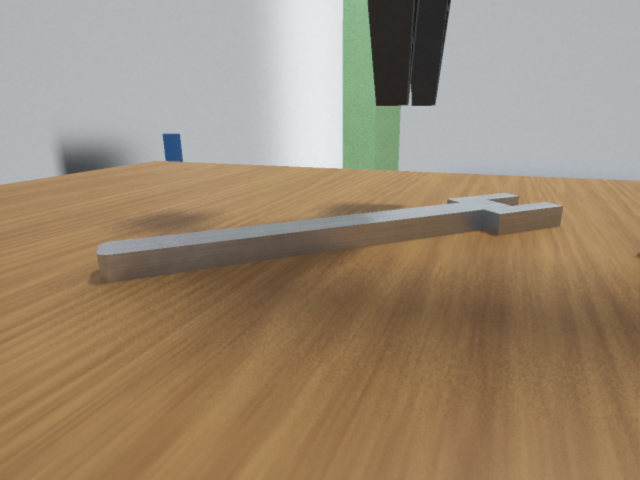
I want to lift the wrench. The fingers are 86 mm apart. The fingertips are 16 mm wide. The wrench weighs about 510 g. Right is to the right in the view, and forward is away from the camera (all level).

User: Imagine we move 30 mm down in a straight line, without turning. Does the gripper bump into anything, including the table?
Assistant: No.
